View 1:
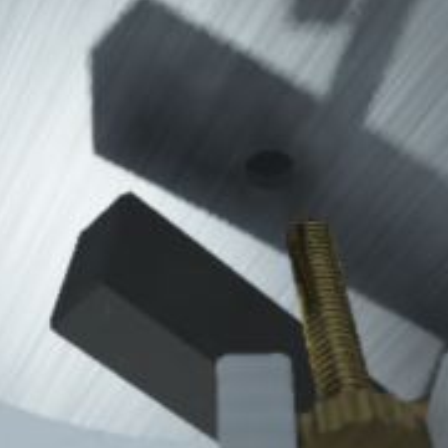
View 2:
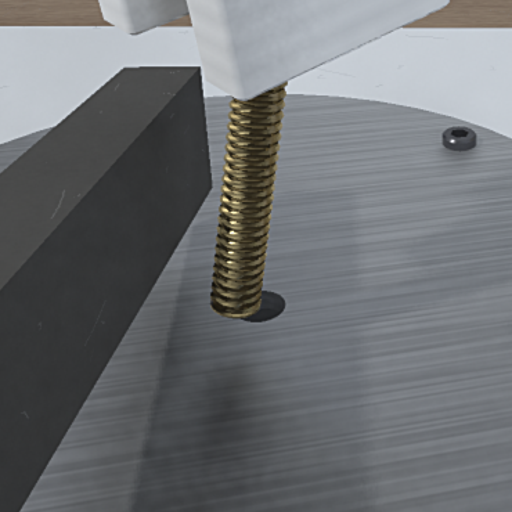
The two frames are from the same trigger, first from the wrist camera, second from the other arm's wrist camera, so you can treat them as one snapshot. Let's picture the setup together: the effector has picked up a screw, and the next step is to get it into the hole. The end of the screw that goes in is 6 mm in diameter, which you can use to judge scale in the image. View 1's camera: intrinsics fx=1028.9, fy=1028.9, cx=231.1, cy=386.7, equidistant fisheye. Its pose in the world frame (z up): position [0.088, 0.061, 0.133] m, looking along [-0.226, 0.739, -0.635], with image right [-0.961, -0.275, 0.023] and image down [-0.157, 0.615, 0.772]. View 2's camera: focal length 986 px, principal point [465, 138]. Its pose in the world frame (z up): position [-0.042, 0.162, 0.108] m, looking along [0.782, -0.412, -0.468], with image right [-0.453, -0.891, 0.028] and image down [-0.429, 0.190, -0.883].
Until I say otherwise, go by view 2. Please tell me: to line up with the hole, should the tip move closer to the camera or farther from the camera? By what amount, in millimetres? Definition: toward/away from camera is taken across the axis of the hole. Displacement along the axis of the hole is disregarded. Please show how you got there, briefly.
View 2: tip at [234, 305], hole at [259, 306]
View 1: tip at [308, 235], hole at [269, 170]
Let g be the gap along the axis, d the offset away from view 2's camera, and s the offset to the right in view 2
s ≈ -2.9 mm
In view 2 it looks 0.4 mm out along the axis: 0.8 g + 0.6 d + 0.01 s = 0.4
In view 1 it looks 8.6 mm out along the axis: 0.62 g - 0.43 d - 0.65 s = 8.6
Solving: g = 5.9 mm, d = -7.1 mm
=> Farther, 7.1 mm
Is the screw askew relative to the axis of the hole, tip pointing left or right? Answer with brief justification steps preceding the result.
Tip at [234, 305]
20 mm back along its center line: [251, 153]
If it were straight, that would be at [219, 157]
The difference has a component of 32.2 px right
At about 9.41 px/mm, that's 32.2 / 9.41 = 3.4 mm
Its back end leans asin(3.4 / 20) = 10° that way, so its tip points left
=> Left
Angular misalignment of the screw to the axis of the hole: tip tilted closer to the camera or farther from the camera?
Closer
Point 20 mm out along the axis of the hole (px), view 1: [278, 280]
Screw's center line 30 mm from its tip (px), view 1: [344, 389]
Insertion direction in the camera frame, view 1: [-0.02, -0.77, 0.63]
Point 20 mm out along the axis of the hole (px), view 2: [247, 169]
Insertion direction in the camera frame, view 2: [-0.03, 0.88, 0.47]
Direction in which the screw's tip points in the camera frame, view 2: [-0.18, 0.90, 0.39]
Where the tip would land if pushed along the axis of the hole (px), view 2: [238, 344]
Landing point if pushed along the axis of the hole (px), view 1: [304, 205]
